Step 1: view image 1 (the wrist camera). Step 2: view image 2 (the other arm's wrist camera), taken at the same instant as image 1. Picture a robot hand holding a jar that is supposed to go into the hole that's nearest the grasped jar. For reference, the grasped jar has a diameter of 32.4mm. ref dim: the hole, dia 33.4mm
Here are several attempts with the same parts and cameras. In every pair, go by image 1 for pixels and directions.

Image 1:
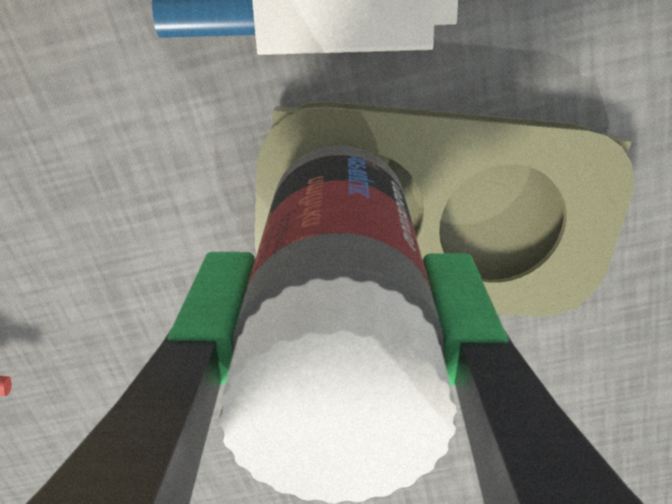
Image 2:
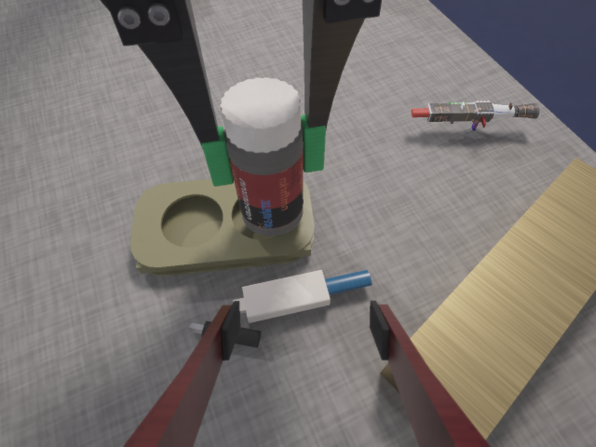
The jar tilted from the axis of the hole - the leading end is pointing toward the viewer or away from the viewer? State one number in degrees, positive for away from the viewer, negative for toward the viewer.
-4.1
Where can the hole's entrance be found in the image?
(359, 215)
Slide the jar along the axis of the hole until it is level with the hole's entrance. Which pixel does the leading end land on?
(339, 201)
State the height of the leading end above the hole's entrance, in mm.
4.3 mm

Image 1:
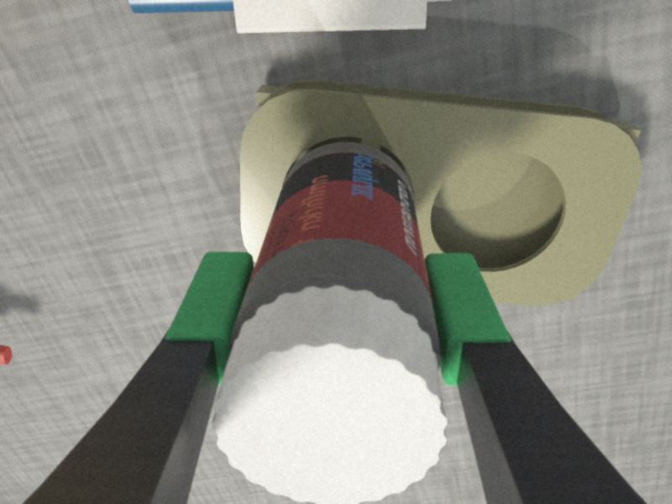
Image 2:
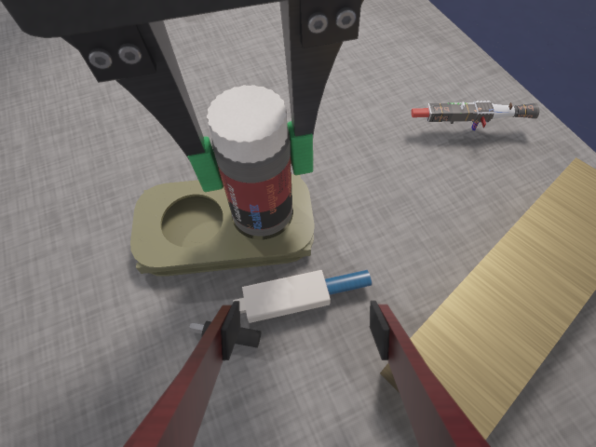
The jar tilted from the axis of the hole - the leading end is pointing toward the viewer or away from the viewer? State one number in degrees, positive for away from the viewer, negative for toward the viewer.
0.0
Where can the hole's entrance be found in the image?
(347, 201)
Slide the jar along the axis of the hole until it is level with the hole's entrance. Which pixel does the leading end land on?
(346, 200)
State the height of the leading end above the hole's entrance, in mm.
1.6 mm
